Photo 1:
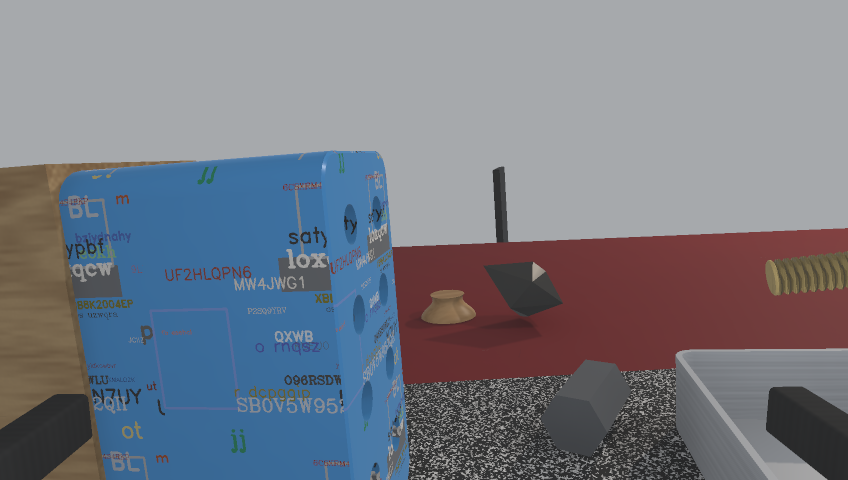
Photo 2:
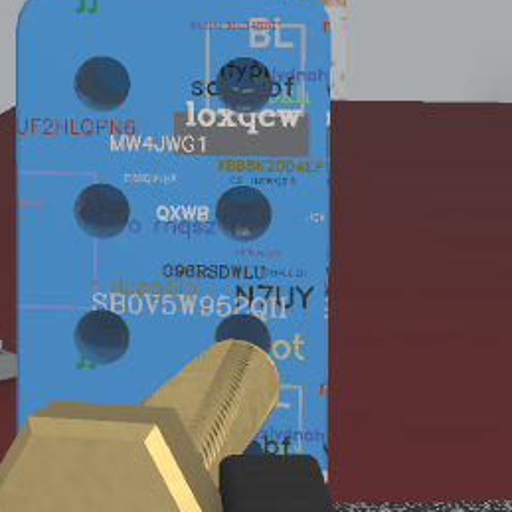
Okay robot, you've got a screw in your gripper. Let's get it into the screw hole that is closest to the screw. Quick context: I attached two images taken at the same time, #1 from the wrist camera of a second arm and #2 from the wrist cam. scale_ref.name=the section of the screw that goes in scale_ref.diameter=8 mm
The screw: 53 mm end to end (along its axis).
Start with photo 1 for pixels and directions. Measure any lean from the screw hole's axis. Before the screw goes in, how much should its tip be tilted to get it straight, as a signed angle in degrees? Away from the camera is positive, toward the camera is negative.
-10°
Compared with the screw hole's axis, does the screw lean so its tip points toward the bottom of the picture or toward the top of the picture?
down
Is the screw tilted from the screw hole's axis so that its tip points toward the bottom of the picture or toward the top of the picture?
down
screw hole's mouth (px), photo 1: (383,289)
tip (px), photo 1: (770,277)
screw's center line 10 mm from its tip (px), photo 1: (825,272)
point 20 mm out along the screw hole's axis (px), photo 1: (464,287)
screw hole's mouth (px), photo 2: (243,213)
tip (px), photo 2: (237,383)
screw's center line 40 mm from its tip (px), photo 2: (139,484)
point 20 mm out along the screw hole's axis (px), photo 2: (242,240)
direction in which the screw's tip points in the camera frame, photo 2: [0.25, 0.07, 0.97]
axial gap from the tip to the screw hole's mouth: 86 mm
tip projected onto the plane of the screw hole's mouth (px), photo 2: (243,213)
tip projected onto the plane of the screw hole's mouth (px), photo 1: (383,289)
